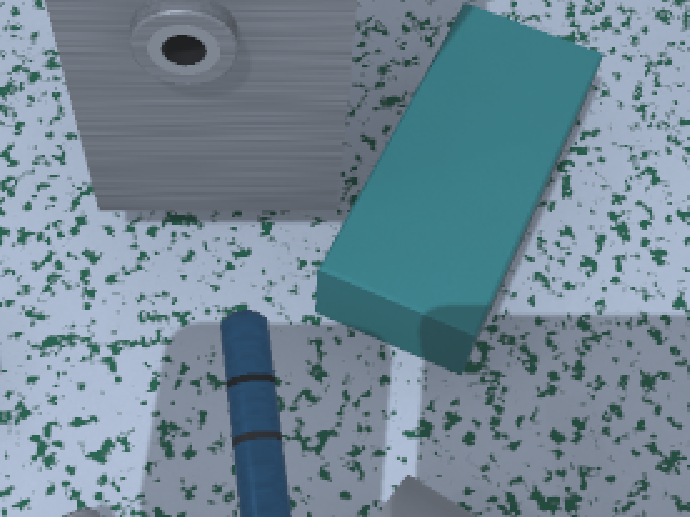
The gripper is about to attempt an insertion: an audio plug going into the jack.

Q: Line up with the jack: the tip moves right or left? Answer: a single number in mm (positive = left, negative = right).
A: 9.0
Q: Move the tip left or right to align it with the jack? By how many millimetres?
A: left, 9.0 mm
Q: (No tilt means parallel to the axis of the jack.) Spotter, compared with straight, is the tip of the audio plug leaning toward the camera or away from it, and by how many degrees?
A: Toward the camera, 7°
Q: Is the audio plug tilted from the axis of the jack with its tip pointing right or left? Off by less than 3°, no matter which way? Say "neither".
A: left
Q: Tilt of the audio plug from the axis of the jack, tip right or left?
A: left
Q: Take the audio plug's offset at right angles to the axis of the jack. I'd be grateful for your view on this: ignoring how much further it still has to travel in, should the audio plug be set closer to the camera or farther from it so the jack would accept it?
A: closer
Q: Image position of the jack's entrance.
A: [184, 50]
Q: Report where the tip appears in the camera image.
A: [243, 316]
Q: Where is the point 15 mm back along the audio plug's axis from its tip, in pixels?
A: [255, 426]
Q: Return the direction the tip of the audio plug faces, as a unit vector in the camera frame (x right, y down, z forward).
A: [-0.13, -0.93, 0.33]
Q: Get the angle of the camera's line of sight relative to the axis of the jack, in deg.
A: 48°
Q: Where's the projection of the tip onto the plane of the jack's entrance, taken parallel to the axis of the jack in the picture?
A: [245, 57]
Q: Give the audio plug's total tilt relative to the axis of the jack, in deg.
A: 9°
